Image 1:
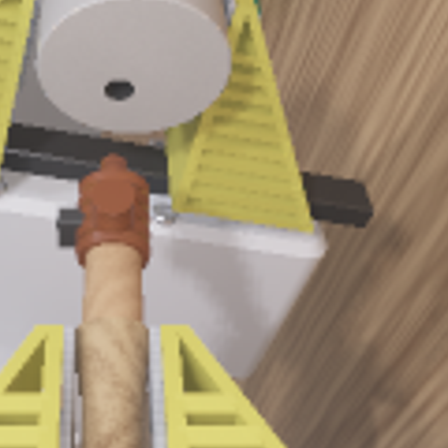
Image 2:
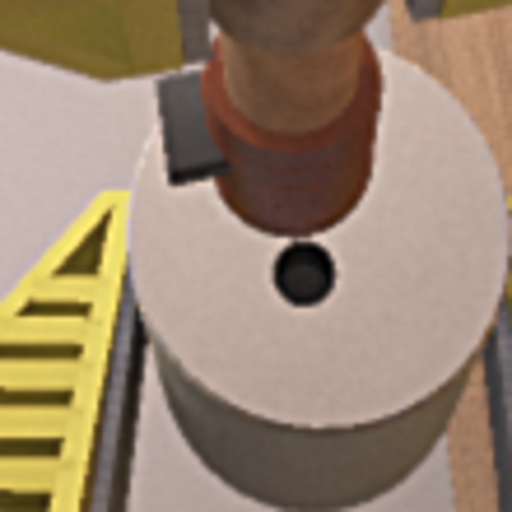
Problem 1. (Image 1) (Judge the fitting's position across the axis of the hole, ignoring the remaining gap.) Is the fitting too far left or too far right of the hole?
left
